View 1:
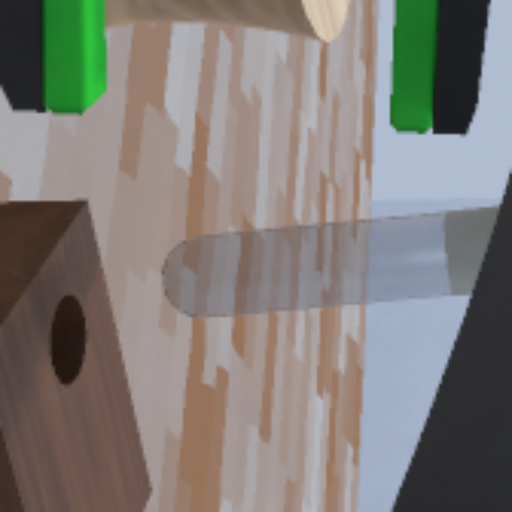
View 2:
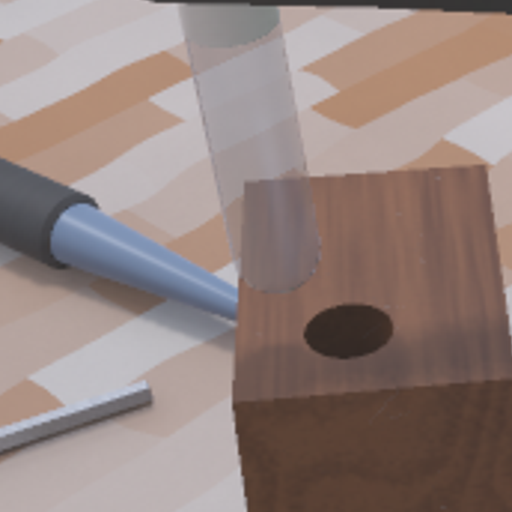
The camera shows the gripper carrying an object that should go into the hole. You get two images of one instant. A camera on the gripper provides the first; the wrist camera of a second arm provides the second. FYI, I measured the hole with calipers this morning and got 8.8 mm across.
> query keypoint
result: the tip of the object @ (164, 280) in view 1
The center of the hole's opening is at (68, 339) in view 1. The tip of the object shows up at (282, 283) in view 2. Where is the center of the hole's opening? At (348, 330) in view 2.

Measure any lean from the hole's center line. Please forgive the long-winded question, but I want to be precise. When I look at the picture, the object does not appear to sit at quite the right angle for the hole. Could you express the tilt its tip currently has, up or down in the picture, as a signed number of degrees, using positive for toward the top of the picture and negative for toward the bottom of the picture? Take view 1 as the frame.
-4.4°
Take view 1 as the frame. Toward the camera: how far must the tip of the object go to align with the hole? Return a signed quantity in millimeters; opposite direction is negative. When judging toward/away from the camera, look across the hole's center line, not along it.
2.9
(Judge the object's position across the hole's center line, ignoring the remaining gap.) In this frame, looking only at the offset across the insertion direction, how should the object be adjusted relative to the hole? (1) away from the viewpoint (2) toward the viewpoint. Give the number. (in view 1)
2
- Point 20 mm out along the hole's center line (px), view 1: (267, 338)
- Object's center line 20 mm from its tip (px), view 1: (361, 261)
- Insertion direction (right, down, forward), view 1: [-0.99, 0.03, 0.14]
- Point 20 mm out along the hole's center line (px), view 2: (332, 158)
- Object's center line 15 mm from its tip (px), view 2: (257, 153)
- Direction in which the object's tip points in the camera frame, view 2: [0.04, 0.81, 0.59]
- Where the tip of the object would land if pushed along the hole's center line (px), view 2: (291, 355)
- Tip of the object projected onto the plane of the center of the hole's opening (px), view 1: (81, 281)
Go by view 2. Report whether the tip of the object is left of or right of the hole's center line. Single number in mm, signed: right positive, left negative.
-5.8
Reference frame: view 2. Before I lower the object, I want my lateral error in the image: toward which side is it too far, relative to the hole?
The left.
